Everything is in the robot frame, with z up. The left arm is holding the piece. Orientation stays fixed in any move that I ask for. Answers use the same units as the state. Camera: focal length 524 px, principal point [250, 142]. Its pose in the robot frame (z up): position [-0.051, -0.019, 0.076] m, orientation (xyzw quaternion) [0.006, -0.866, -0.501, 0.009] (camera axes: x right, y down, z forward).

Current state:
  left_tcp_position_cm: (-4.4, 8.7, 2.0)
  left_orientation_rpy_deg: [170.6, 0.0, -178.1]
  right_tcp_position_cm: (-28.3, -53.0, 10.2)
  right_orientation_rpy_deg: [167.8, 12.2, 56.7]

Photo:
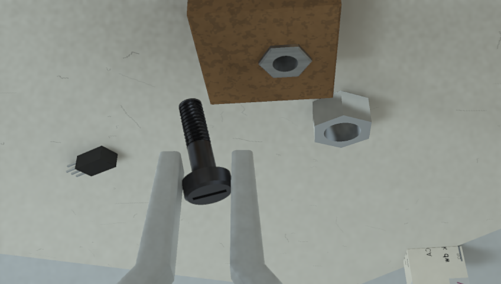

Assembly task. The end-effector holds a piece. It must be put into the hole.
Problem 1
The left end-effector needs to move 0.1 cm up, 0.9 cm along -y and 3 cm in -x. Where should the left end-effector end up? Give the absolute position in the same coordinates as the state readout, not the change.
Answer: (-7.4, 7.8, 2.1)
